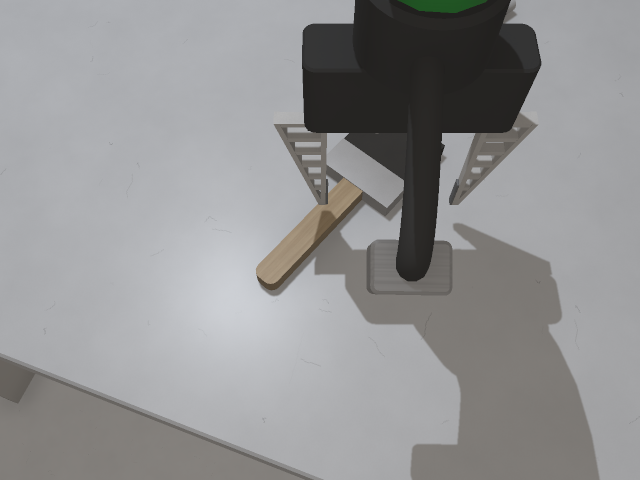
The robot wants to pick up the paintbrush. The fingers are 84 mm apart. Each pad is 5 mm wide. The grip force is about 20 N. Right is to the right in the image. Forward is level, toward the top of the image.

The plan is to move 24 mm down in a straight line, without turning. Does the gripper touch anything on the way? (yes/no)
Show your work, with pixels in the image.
Path of the gripper's tip: (388, 201) to (385, 217)
Height above the table: 23 mm to 0 mm
After 12 mm, a finger hits the paintbrush at (327, 212).
Answer: yes
